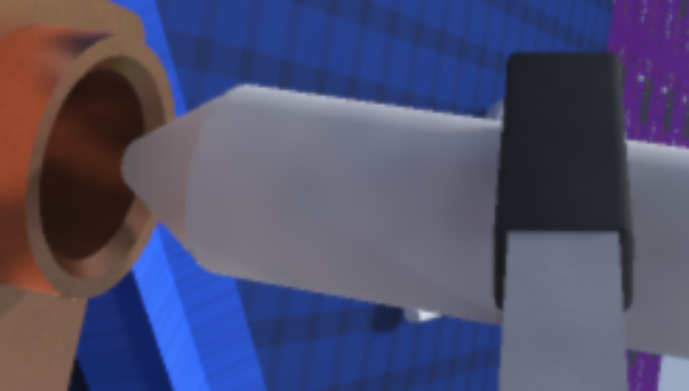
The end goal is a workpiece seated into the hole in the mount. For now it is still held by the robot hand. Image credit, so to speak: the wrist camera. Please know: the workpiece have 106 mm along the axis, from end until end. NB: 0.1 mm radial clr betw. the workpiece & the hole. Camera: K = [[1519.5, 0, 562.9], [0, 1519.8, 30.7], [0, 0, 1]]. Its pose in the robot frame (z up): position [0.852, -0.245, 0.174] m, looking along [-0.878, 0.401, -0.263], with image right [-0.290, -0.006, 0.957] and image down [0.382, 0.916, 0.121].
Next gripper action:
Move the workpiece 1.1 mm down in the image and 6.0 mm towards the camera. Then guide it straight in.
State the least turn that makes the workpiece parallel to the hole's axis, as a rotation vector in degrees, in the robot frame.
[0, 0, 0]
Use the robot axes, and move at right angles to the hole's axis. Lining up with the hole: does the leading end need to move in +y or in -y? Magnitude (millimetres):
2.3 mm -y
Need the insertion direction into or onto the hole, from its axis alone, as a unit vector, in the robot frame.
[0.00, 0.00, -1.00]
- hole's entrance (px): (106, 166)
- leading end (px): (133, 162)
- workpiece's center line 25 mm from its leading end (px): (305, 190)
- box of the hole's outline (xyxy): [49, 71, 158, 262]
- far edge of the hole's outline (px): (155, 174)
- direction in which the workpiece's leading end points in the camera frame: [-0.96, -0.12, 0.26]
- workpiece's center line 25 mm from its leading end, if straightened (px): (305, 190)
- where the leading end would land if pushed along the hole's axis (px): (132, 162)
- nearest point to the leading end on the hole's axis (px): (108, 166)
